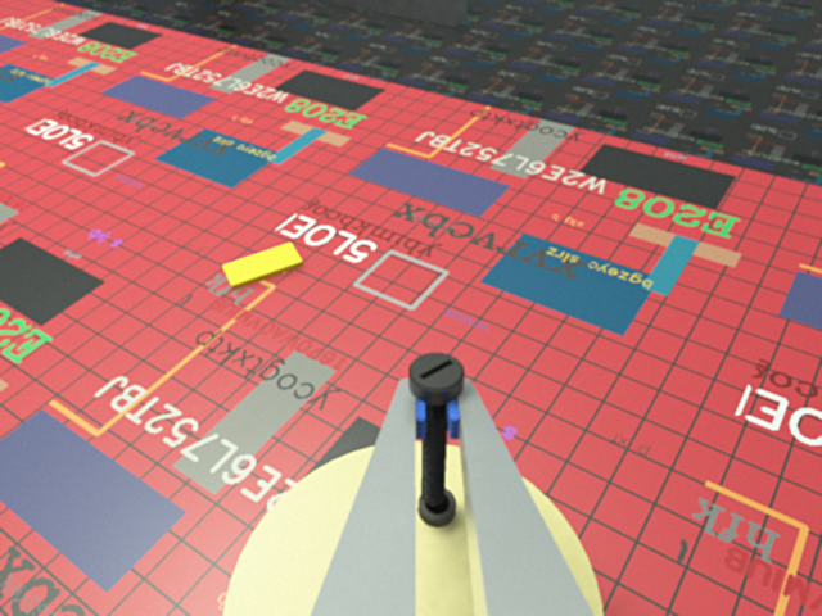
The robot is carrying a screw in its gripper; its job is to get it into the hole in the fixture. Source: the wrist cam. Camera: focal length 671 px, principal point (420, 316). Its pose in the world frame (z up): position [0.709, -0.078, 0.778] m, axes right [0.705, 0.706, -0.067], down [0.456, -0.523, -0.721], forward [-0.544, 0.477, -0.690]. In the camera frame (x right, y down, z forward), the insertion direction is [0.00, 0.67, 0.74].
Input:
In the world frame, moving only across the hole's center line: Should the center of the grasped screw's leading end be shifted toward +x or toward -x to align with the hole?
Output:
+x
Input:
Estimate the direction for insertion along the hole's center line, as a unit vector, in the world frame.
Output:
[-0.10, 0.00, -1.00]
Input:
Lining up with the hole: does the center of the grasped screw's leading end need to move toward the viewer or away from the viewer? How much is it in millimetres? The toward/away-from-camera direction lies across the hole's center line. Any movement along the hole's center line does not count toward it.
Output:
Toward, 1 mm
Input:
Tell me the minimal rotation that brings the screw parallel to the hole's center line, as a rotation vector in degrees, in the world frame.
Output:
[5, 5, -1]
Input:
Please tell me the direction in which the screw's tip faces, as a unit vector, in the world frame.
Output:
[-0.01, -0.10, -1.00]
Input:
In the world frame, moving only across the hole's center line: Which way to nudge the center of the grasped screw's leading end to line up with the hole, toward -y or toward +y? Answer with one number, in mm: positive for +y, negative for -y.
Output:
0
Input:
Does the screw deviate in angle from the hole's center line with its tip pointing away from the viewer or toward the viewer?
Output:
Toward
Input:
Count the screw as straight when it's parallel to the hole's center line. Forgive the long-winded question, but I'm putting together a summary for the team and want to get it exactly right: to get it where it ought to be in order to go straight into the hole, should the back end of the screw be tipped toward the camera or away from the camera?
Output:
Toward
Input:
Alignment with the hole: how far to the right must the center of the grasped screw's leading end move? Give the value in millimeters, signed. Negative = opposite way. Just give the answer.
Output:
1
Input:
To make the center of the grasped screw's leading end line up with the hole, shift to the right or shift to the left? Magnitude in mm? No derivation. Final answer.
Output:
Right, 1 mm
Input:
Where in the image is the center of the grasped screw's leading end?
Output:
(432, 495)
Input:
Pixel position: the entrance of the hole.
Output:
(437, 502)
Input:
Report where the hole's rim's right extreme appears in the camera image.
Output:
(450, 503)
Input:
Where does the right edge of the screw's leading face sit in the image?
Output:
(444, 496)
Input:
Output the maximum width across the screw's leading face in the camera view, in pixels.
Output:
24 px
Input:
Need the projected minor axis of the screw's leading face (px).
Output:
20 px
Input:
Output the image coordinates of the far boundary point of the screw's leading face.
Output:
(433, 485)
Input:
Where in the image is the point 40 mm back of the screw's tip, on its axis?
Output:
(436, 379)
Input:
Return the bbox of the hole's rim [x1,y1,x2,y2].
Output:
[424, 490, 449, 514]
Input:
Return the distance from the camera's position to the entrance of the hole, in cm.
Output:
17.0 cm
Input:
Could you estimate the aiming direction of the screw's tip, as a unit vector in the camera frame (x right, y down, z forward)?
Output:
[0.00, 0.76, 0.64]
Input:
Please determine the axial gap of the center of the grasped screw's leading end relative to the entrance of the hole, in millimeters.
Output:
2 mm
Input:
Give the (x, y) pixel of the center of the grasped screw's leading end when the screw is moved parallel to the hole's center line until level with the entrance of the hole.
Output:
(432, 499)
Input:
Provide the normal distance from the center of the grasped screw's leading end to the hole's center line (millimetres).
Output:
1 mm
